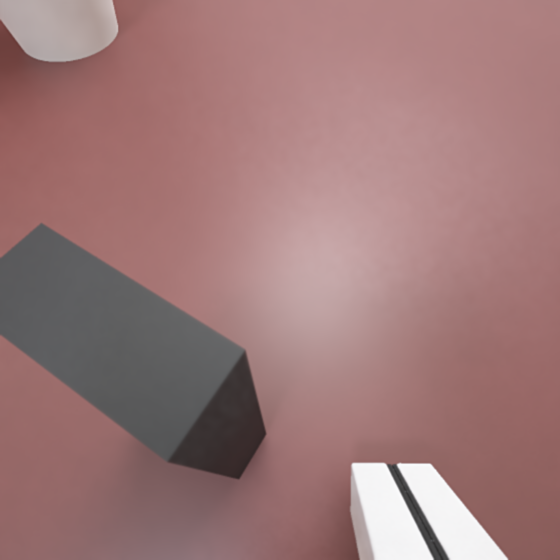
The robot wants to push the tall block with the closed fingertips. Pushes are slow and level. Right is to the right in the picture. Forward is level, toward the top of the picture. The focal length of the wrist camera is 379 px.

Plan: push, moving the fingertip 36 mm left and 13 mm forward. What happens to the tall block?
It slides along with almost no turn.

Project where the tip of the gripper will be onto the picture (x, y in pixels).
(247, 433)

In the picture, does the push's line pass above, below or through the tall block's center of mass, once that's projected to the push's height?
Through it
